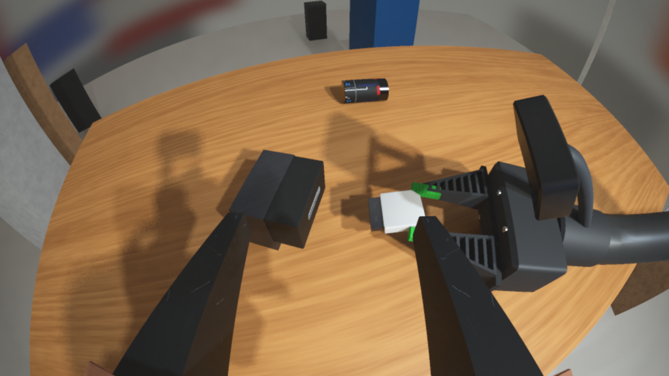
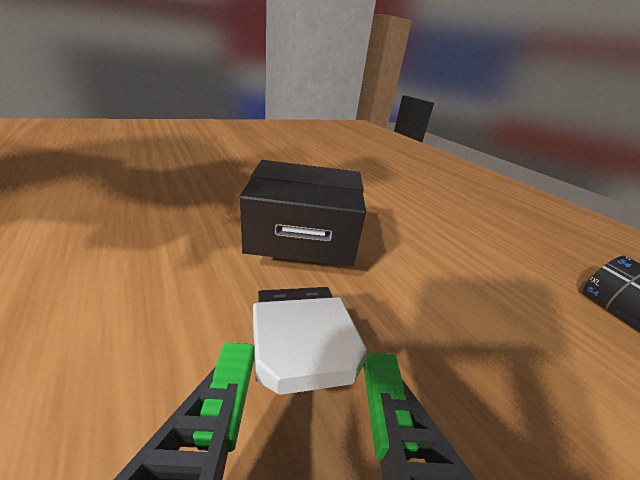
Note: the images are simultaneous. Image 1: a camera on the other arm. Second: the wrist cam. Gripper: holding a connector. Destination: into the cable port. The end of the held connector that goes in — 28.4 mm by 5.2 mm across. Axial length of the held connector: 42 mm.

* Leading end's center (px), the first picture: (369, 214)
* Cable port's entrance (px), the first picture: (314, 202)
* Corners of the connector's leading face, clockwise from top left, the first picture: (367, 197), (368, 201), (371, 231), (370, 228)
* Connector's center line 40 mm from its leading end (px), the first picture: (419, 208)
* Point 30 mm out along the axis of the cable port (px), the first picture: (351, 210)
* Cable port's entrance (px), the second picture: (303, 232)
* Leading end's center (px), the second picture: (294, 293)
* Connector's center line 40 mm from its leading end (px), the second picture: (316, 376)
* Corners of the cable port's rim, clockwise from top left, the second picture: (276, 224), (331, 231), (329, 240), (276, 234)
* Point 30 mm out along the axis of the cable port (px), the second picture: (297, 268)
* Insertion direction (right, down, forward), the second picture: [0.04, -0.55, 0.84]
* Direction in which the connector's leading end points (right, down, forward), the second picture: [-0.23, -0.41, 0.88]
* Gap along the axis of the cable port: 45 mm
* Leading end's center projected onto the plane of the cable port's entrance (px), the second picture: (304, 234)
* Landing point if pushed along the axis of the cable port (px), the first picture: (314, 202)

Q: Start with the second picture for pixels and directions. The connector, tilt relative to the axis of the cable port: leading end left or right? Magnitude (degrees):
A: Left, 14°

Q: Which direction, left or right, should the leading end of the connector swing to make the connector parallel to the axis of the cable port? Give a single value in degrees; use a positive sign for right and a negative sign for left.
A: +14

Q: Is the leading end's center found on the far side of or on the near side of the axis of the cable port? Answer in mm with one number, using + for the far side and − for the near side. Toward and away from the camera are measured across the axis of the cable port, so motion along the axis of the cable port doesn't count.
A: +1

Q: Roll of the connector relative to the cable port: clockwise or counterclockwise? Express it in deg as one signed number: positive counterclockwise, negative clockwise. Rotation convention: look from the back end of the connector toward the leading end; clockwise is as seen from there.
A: 0

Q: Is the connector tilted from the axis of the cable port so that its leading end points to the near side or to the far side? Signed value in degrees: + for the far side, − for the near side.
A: +11

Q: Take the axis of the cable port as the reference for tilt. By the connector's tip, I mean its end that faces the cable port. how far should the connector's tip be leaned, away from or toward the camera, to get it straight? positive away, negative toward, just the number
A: -11°
